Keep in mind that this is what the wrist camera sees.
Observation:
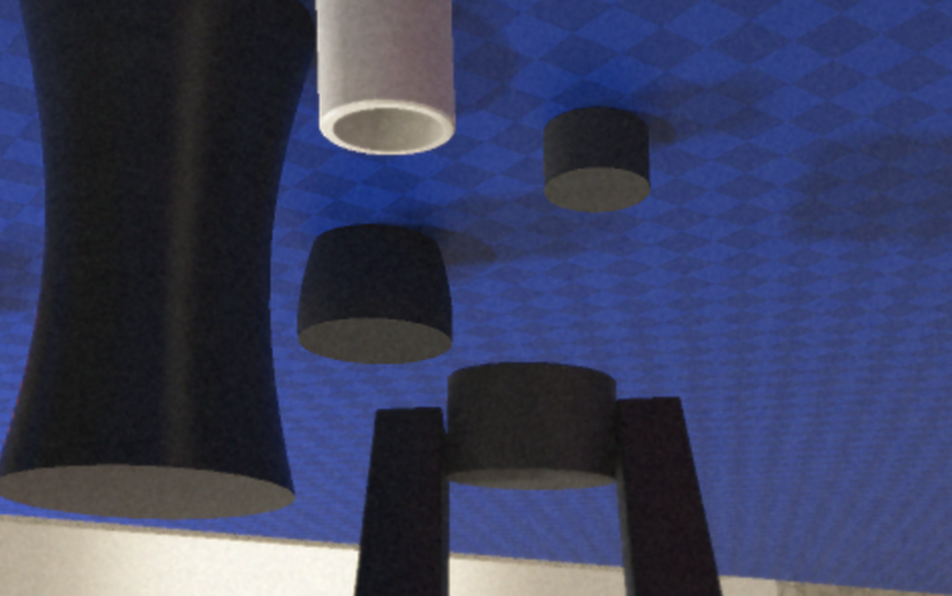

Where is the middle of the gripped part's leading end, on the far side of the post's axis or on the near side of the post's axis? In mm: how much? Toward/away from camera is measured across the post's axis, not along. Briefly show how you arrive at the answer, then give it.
Leading end at [532, 379], post at [388, 130]
Gap along the axis ≈ 25.0 mm
Pushed straight on, it lands at [522, 159]
Its miss has a component of 31.1 px to the far side
Scale that way ≈ 3.56 px/mm
Offset = 31.1 / 3.56 = 8.7 mm
Answer: 8.7 mm to the far side
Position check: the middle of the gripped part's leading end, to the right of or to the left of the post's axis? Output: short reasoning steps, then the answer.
Leading end at [532, 379], post at [388, 130]
Gap along the axis ≈ 25.0 mm
Pushed straight on, it lands at [522, 159]
Its miss has a component of 132.4 px right
Scale that way ≈ 9.32 px/mm
Offset = 132.4 / 9.32 = 14.2 mm
Answer: right
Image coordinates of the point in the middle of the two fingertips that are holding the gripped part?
[530, 431]
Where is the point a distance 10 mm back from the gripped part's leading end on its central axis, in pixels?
[530, 470]
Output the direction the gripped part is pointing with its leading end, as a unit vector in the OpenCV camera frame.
[0.01, -0.99, 0.13]
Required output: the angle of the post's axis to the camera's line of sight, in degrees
67
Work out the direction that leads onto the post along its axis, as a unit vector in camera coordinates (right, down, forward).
[-0.05, -0.99, 0.13]
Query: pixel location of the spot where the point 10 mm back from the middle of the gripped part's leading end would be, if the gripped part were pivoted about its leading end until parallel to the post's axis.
[536, 470]
